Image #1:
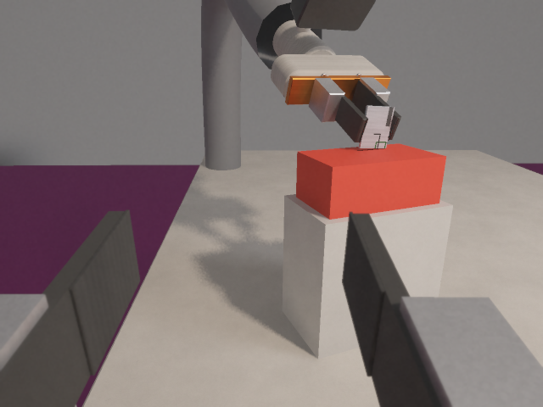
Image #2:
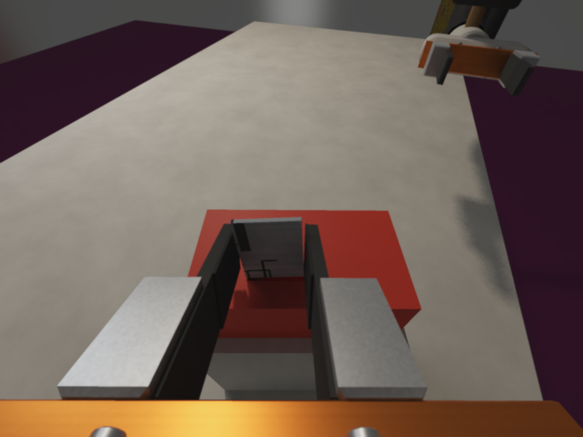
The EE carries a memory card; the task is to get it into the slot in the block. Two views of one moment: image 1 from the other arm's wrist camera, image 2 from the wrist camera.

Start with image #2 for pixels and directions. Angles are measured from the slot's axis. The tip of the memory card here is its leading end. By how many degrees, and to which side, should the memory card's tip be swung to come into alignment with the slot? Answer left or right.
3 degrees, left
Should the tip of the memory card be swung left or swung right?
It should be swung left.
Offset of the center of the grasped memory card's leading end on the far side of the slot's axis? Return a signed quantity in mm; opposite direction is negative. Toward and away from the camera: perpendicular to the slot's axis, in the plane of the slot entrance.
0.7
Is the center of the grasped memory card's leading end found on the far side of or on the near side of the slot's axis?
far side
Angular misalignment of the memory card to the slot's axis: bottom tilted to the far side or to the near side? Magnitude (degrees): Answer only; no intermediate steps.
5 degrees to the near side
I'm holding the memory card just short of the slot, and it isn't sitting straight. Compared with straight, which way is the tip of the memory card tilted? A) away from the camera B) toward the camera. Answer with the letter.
B
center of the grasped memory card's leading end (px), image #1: (372, 148)
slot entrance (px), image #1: (370, 149)
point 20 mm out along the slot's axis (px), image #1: (373, 123)
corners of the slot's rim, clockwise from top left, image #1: (356, 150), (383, 148), (385, 148), (358, 151)
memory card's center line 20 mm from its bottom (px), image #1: (377, 122)
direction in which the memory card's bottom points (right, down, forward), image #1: [-0.10, 0.92, 0.38]
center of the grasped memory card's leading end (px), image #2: (275, 275)
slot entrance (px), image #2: (276, 277)
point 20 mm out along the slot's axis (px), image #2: (275, 250)
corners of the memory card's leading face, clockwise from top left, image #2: (246, 273), (303, 272), (303, 276), (246, 278)
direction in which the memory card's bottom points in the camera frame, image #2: [0.05, 0.72, 0.69]
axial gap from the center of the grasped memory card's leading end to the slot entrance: 1.0 mm
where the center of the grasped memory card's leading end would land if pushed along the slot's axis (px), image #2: (275, 276)
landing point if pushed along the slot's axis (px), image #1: (372, 149)
